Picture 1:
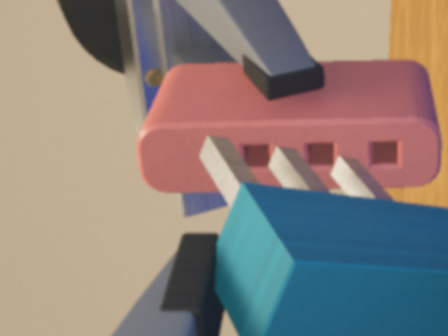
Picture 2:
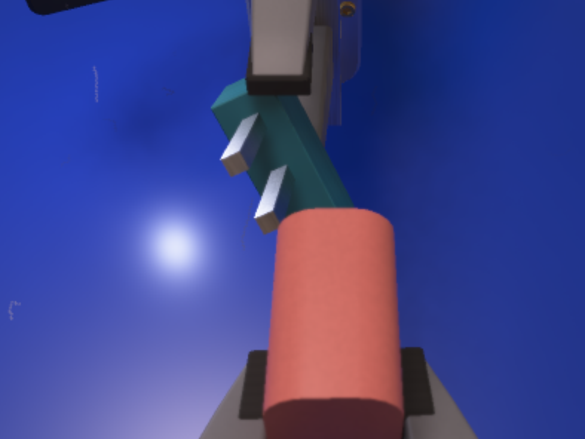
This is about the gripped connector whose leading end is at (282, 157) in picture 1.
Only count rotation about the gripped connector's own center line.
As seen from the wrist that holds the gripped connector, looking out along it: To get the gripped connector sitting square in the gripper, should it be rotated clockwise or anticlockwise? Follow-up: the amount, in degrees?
Anticlockwise, 26.5°
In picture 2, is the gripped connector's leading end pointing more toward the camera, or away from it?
Toward
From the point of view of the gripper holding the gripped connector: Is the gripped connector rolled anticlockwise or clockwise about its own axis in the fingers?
Clockwise
